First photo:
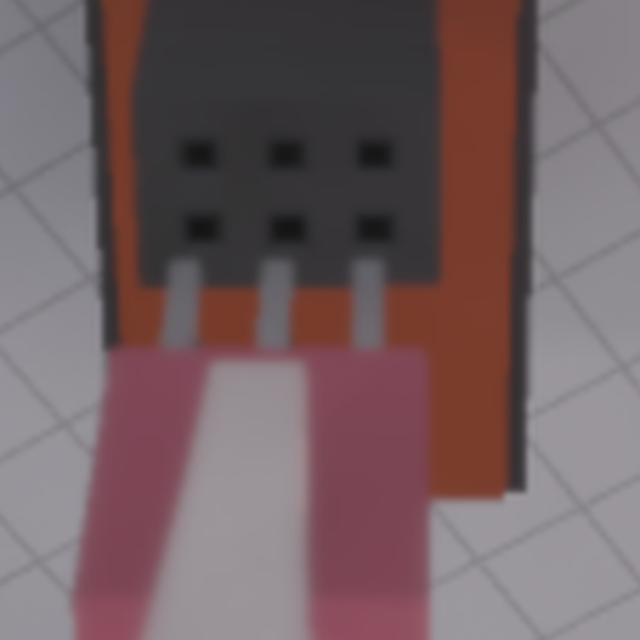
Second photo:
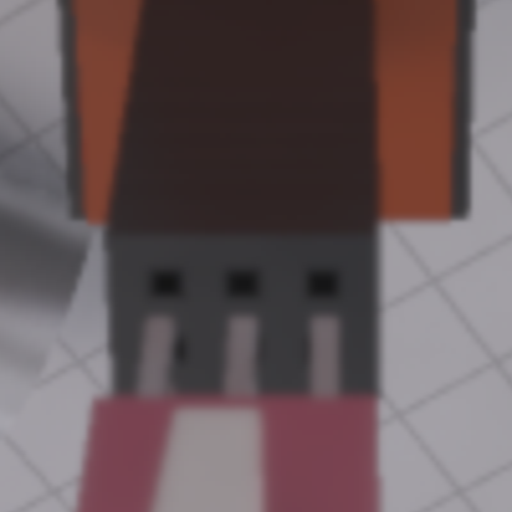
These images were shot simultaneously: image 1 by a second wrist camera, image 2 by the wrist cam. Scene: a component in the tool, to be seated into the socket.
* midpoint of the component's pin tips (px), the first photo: [278, 310]
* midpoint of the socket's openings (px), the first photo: [287, 195]
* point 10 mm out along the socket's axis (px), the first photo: [281, 292]
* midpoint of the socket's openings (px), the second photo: [244, 318]
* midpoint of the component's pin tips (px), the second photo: [243, 362]
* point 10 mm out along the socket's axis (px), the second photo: [238, 409]
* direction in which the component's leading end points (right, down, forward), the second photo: [-0.01, -0.44, 0.90]
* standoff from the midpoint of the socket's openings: 8.4 mm
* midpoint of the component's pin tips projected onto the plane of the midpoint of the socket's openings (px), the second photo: [248, 288]
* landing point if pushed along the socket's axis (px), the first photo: [283, 228]
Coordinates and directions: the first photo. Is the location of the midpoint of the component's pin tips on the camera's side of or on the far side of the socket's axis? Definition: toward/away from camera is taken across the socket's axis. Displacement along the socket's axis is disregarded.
far side
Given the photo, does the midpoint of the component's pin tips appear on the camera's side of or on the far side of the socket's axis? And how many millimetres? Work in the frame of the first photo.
far side, 2.3 mm
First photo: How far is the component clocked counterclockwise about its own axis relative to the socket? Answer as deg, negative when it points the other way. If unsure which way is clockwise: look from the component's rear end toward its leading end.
0.0
